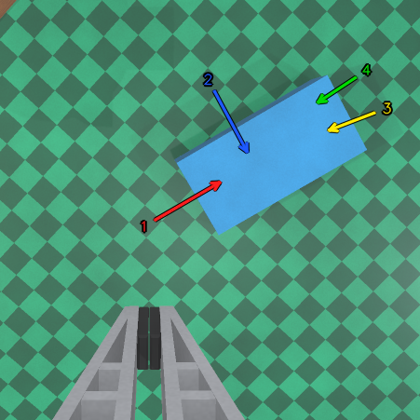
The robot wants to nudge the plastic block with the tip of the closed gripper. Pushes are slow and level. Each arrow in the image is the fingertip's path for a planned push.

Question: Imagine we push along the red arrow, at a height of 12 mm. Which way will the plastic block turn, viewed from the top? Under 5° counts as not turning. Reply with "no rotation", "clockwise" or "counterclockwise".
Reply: no rotation
